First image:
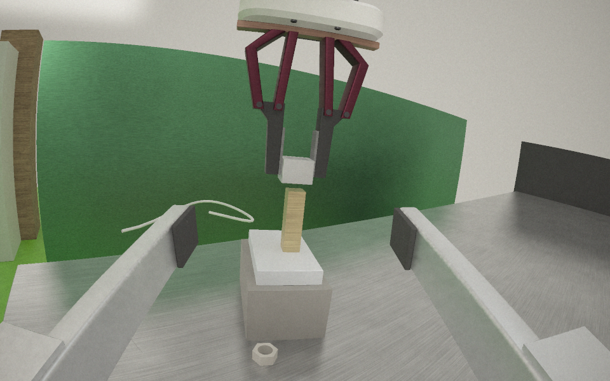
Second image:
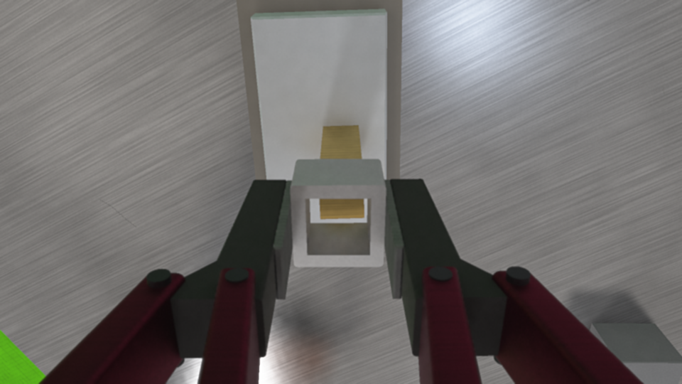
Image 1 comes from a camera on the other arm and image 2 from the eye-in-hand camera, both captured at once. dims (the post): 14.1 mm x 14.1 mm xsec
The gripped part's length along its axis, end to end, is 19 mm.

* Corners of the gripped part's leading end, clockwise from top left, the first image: (277, 177), (306, 179), (312, 185), (281, 183)

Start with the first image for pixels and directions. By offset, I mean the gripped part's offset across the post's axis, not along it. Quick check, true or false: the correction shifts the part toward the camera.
True

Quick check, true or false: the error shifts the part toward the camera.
False
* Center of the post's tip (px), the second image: (341, 198)
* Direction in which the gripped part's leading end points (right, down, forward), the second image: [0.00, -0.42, 0.91]

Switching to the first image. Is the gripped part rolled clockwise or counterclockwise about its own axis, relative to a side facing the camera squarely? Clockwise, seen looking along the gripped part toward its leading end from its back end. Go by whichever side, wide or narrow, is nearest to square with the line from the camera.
Counterclockwise
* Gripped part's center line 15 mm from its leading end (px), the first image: (296, 162)

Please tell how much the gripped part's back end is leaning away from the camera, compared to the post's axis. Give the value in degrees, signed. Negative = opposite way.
0
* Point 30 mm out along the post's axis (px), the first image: (299, 153)
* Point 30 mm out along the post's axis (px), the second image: (341, 248)
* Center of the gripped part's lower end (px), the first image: (294, 181)
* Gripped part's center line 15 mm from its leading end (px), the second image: (338, 221)
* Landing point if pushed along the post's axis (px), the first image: (293, 188)
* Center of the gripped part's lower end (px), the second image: (338, 197)
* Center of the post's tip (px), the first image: (295, 189)
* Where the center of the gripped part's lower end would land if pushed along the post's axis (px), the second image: (338, 188)

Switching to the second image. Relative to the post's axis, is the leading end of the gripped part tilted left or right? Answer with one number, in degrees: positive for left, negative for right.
0
